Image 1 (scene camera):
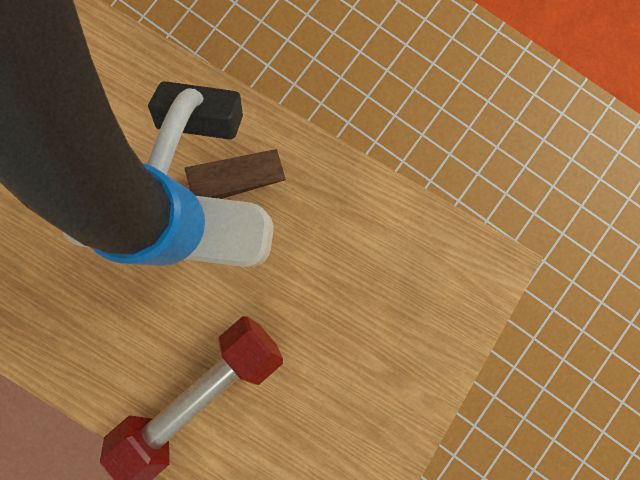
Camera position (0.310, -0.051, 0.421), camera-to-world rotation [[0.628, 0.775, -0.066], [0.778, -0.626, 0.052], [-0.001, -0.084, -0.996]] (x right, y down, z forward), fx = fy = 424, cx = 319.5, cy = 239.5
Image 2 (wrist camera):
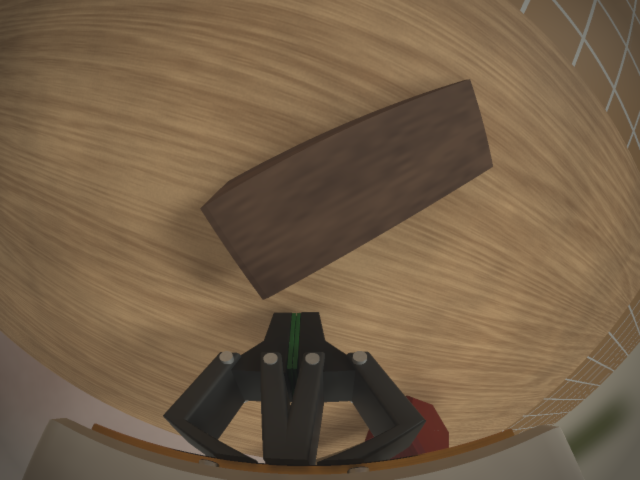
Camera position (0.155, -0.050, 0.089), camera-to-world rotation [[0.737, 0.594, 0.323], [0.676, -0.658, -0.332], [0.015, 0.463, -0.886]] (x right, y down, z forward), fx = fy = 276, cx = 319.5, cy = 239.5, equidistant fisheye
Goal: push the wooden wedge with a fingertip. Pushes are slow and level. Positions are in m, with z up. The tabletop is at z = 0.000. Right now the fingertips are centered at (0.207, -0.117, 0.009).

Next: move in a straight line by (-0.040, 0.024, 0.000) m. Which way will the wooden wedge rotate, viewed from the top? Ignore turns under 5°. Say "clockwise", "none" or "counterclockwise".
clockwise
